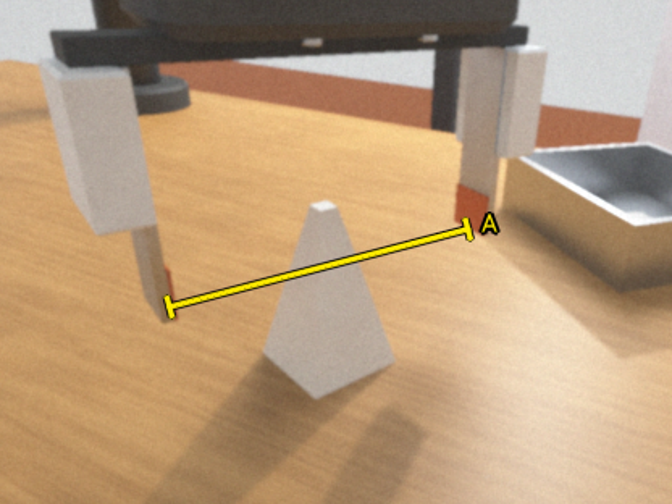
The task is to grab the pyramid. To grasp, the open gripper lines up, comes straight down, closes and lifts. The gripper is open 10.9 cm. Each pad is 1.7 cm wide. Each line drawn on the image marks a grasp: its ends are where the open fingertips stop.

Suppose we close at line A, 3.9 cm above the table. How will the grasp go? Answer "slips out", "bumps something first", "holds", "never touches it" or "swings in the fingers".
holds
